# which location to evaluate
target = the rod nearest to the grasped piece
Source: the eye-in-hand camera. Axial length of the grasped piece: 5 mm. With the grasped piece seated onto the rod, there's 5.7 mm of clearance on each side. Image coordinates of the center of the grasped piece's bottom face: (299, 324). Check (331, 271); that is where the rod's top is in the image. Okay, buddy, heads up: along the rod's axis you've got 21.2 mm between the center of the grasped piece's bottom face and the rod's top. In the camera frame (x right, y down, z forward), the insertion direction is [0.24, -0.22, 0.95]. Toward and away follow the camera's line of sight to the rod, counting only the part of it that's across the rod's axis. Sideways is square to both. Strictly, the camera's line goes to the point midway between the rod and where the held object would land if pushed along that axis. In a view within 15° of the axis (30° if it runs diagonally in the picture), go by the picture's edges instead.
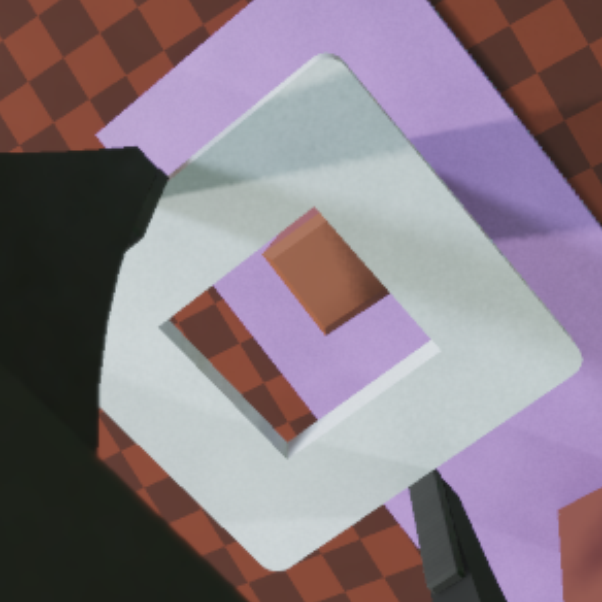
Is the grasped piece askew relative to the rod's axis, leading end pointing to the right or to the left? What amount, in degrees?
14° left
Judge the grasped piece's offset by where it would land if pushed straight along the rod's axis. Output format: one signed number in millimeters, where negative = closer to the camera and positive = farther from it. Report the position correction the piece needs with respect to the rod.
-1
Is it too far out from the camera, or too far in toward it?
Too far out from the camera, 1 mm.
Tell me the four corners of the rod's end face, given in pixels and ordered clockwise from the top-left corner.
(271, 259), (338, 212), (393, 282), (324, 328)
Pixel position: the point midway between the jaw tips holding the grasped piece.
(294, 337)
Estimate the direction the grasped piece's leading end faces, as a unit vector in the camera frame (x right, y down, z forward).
[0.00, -0.29, 0.96]
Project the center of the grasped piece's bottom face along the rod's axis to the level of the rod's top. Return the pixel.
(327, 277)
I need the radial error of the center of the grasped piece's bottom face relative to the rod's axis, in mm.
1
